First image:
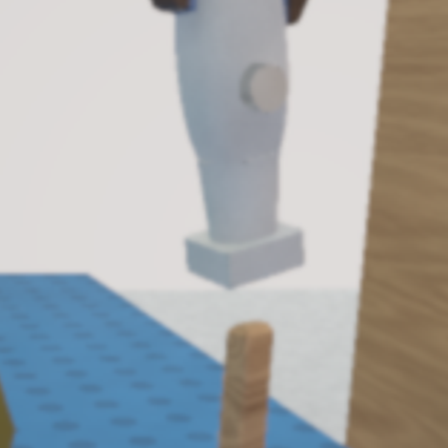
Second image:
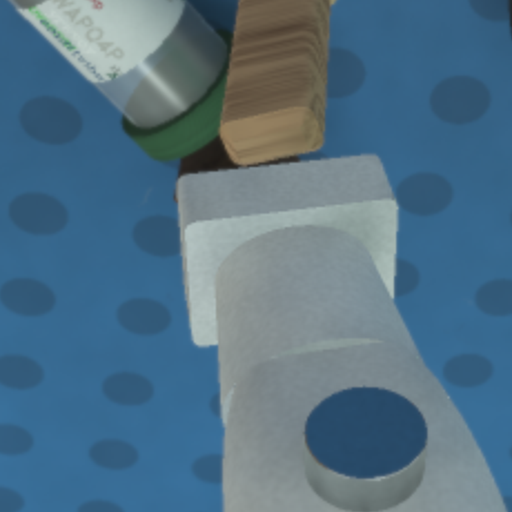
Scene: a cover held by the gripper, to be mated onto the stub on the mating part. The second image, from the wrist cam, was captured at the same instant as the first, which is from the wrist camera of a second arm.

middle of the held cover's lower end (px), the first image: [246, 268]
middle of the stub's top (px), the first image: [251, 323]
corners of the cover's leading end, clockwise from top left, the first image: [184, 271], [261, 248], [307, 265], [229, 291]
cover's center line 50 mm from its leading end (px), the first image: [233, 69]
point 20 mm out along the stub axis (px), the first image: [257, 245]
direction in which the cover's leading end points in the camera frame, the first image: [0.05, 0.94, 0.34]
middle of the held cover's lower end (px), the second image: [281, 225]
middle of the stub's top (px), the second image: [270, 145]
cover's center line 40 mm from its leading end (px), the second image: [347, 474]
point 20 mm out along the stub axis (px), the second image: [260, 251]
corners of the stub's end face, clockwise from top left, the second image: [232, 141], [300, 127], [308, 149], [242, 163]
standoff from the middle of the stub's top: 14 mm
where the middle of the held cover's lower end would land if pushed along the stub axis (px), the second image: [287, 153]
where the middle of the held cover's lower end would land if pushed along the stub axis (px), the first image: [241, 322]

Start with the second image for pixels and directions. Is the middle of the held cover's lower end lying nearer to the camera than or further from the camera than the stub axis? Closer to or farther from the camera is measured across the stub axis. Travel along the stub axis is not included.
further

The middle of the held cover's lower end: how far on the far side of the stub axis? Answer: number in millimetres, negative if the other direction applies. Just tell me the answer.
1

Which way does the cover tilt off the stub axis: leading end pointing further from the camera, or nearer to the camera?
further

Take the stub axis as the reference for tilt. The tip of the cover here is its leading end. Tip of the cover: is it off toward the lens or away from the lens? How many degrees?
Away from the lens, 5°

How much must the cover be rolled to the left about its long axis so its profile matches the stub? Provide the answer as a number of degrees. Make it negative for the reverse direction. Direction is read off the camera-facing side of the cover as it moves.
18

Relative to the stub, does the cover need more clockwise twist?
No.

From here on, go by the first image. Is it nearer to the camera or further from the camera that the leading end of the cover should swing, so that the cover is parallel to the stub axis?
nearer

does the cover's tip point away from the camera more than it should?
yes
